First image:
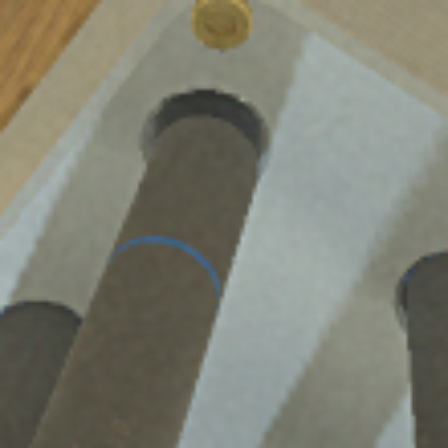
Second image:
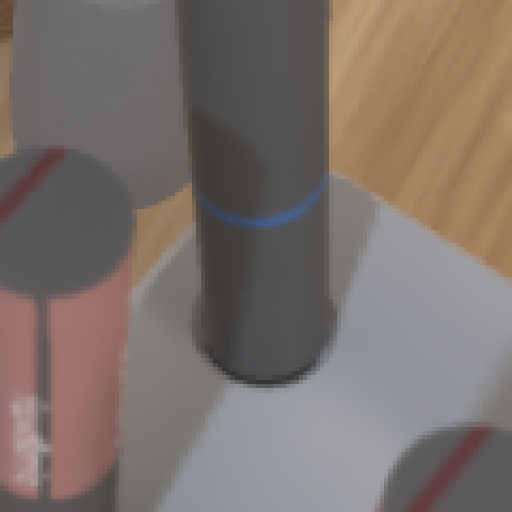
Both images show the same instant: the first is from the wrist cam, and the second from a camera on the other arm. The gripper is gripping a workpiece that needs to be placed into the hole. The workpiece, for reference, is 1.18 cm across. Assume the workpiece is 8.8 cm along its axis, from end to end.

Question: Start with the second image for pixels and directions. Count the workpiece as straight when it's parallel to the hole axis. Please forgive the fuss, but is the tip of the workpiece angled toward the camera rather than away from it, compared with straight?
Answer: Yes

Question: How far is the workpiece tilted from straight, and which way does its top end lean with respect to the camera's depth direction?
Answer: 2 degrees, top end away from the camera

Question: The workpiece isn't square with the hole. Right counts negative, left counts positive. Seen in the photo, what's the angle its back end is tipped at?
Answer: 7°

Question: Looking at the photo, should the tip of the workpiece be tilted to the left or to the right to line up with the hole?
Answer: To the left.

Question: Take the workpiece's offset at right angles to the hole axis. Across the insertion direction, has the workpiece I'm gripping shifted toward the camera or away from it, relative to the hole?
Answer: It has shifted toward the camera.

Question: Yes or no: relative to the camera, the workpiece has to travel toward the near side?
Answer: No

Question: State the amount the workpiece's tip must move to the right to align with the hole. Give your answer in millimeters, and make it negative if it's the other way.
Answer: -0.3
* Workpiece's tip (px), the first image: (205, 164)
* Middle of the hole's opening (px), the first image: (206, 144)
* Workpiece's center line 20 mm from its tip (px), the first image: (170, 264)
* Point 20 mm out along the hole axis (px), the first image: (194, 251)
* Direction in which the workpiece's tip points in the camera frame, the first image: [0.21, -0.28, 0.94]
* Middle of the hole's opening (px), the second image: (264, 323)
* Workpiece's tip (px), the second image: (266, 326)
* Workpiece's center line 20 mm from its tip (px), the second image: (261, 202)
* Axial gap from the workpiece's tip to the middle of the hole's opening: 1.9 mm
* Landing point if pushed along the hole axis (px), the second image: (264, 336)
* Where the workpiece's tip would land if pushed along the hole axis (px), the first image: (206, 155)
